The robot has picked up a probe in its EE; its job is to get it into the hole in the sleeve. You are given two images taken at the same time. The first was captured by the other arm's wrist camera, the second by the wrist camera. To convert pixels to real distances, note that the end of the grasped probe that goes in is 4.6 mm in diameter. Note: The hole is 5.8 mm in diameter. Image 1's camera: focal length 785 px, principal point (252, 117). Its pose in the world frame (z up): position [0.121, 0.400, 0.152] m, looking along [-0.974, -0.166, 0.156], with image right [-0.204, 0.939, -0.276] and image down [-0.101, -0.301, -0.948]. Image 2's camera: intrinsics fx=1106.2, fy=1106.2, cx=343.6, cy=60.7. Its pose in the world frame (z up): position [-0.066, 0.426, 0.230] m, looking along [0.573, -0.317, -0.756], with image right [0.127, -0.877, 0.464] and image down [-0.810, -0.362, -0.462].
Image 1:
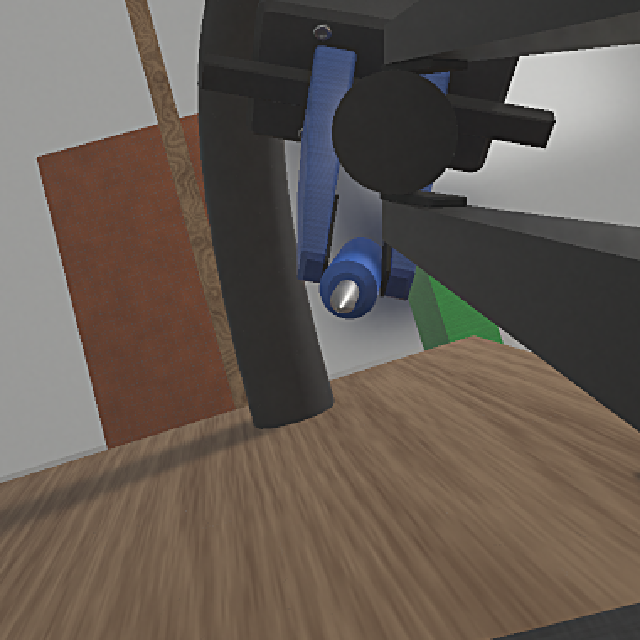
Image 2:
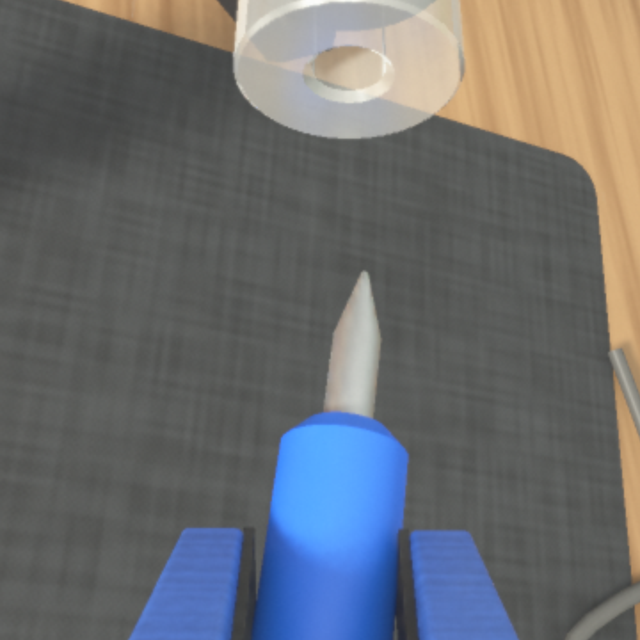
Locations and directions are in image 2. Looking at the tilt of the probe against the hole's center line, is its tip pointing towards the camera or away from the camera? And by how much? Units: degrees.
Away, 0.8°
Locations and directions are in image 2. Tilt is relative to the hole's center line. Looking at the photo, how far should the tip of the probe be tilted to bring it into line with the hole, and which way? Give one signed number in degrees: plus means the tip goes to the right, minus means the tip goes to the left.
-6.3°
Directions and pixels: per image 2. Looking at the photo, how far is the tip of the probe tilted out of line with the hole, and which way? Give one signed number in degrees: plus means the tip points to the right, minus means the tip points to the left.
6.3°
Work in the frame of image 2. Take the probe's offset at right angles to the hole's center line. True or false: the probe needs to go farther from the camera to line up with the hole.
False
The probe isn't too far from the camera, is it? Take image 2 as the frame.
Yes, it is.
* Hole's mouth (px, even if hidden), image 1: (383, 132)
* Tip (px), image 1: (339, 309)
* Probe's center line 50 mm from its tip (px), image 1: (360, 264)
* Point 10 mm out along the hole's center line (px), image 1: (379, 132)
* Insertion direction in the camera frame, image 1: [-0.10, -0.02, -1.00]
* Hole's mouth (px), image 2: (348, 75)
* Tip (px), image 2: (364, 273)
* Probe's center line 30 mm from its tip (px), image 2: (327, 593)
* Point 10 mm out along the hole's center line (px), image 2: (348, 184)
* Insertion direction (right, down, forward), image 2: [0.01, -0.78, 0.63]
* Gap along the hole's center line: 0.2 mm
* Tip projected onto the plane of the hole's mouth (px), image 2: (364, 271)
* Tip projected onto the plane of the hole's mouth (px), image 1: (339, 309)
